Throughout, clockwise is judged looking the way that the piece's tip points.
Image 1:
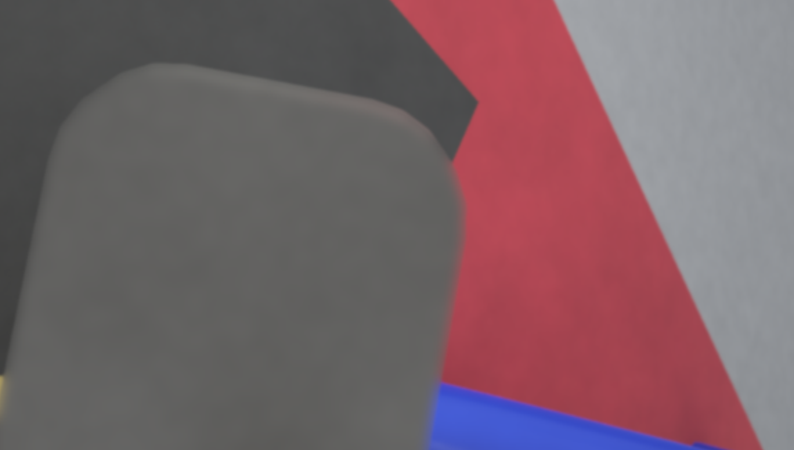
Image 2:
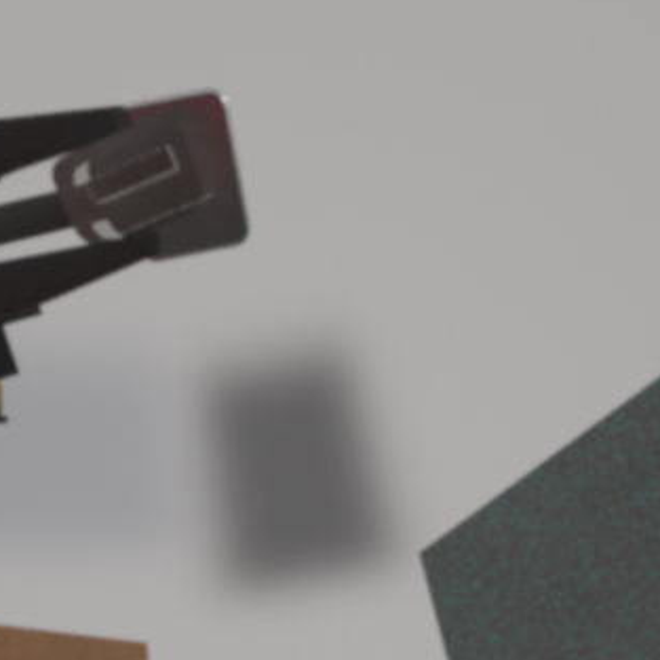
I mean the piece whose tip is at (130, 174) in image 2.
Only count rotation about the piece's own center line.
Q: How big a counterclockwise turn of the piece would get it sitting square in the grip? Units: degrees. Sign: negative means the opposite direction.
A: 10
